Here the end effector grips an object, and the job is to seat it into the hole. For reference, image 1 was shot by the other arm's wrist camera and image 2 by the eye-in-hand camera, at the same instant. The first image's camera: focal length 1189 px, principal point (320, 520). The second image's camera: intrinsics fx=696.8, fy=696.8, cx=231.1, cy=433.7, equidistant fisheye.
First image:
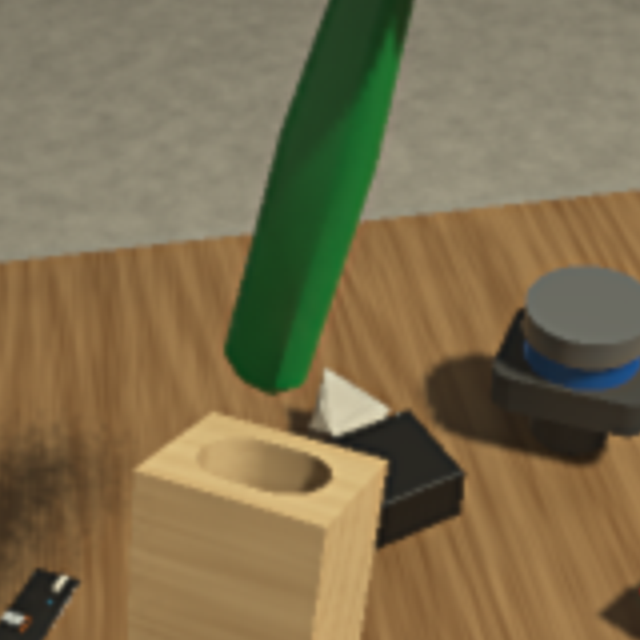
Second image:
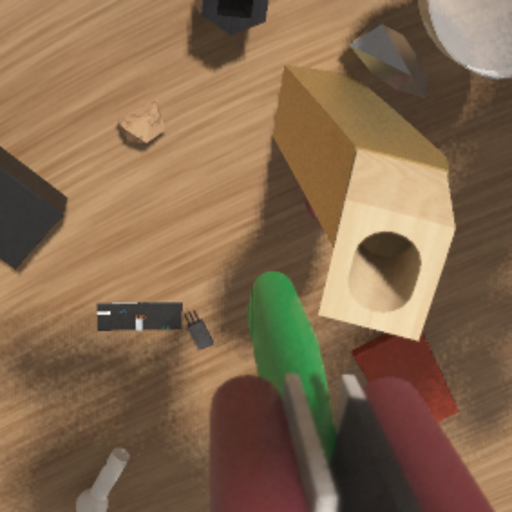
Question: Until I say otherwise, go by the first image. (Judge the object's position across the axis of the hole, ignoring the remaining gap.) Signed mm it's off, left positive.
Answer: 2.1 mm
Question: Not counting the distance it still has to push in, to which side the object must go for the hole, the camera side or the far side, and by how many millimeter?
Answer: To the camera side, 30.2 mm.
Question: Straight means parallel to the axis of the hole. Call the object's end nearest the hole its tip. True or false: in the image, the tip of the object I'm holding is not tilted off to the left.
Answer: False
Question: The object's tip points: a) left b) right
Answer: a
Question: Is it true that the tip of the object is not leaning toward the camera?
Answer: Yes
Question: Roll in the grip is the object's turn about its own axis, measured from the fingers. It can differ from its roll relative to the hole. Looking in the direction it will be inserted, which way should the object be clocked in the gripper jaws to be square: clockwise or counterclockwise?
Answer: Counterclockwise
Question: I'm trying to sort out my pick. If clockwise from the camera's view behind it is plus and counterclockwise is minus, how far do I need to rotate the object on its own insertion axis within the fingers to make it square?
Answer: -9.4°
